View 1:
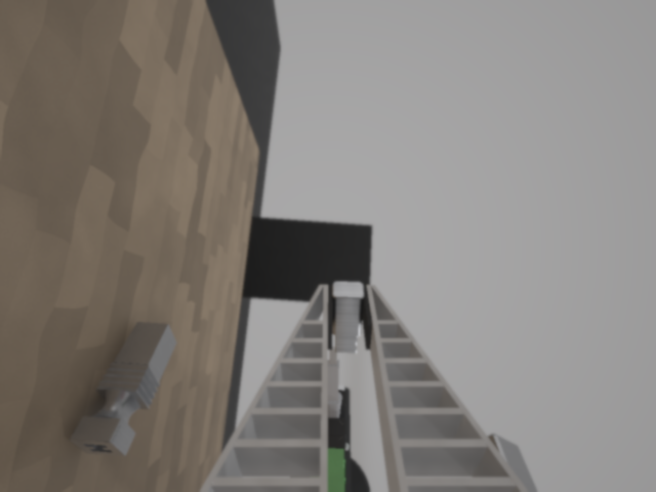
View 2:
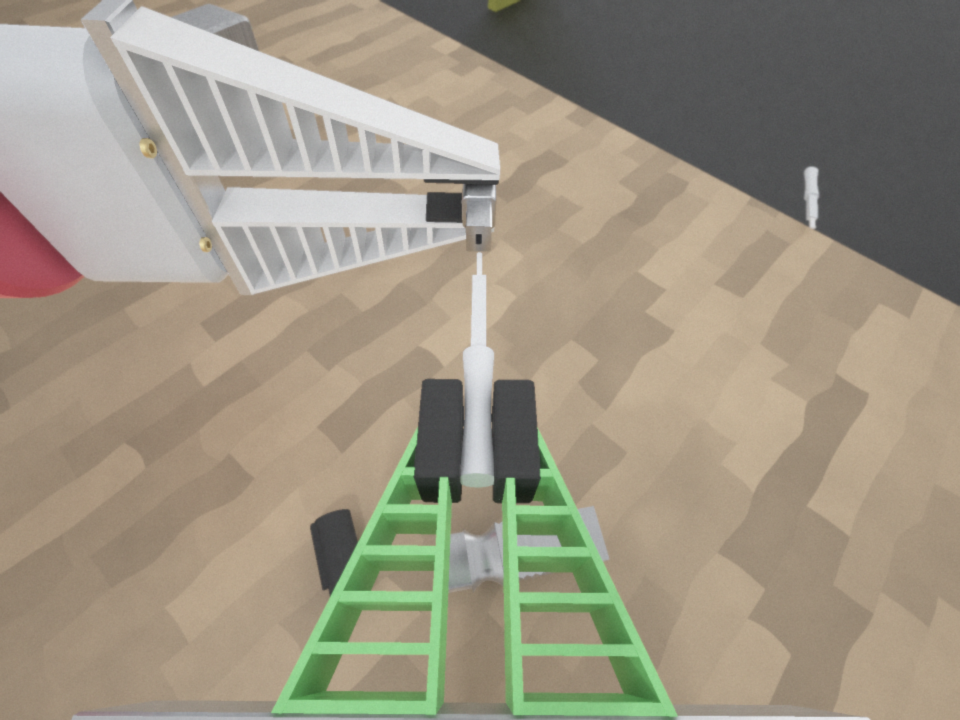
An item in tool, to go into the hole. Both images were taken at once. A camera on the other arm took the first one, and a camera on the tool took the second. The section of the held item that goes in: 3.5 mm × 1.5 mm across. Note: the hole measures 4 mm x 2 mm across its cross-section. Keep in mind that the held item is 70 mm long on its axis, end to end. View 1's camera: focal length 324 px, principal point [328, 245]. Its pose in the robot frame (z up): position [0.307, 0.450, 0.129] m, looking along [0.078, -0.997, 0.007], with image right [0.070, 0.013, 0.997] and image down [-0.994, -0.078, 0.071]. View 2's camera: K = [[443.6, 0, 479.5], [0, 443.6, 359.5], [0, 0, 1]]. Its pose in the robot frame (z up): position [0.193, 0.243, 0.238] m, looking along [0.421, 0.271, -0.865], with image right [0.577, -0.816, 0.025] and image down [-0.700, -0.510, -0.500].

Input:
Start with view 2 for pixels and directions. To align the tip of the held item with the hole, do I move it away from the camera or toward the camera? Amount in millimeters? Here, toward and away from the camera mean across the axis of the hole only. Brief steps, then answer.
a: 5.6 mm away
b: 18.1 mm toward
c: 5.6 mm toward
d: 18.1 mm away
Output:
View 2: tip at [479, 256], hole at [478, 239]
View 1: tip at [333, 347], hole at [345, 346]
Let g be the gap along the axis, d the offset away from view 2's camera, and s the offset to the right in view 2
s ≈ 0.3 mm
In view 2 it looks 5.2 mm out along the axis: 0.66 g + 0.75 d = 5.2
In view 1 it looks -5.6 mm across the axis (right is positive): -1.0 d - 0.03 s = -5.6
Solving: g = 1.5 mm, d = 5.6 mm
Answer: c
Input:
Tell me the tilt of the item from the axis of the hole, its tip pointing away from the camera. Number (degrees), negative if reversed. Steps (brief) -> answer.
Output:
If it were straight, the item would be seen about 43° from end-on
It's seen about 43° from end-on
Its tail end leans 43 - 43 = 0°
Answer: 0
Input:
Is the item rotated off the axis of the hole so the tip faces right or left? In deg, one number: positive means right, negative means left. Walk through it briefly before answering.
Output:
Tip at [479, 256]
50 mm back along its center line: [478, 400]
If it were straight, that would be at [478, 400]
The difference has a component of 0.0 px left
At about 4.07 px/mm, that's 0.0 / 4.07 = 0.0 mm
Its tail end leans asin(0.0 / 50) = 0° that way
Answer: 0
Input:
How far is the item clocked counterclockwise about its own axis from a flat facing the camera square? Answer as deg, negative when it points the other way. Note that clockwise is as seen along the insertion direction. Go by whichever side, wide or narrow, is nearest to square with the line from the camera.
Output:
0
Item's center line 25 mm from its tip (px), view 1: [332, 382]
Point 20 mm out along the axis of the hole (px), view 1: [344, 375]
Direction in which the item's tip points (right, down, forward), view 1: [0.00, -0.86, -0.50]
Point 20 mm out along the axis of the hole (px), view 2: [478, 288]
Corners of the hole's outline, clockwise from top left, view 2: [475, 233], [482, 233], [481, 244], [475, 244]
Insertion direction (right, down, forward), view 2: [0.01, -0.83, 0.55]
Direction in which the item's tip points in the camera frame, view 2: [0.01, -0.83, 0.55]
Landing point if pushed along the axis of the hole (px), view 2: [479, 253]
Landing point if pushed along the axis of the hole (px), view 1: [333, 345]
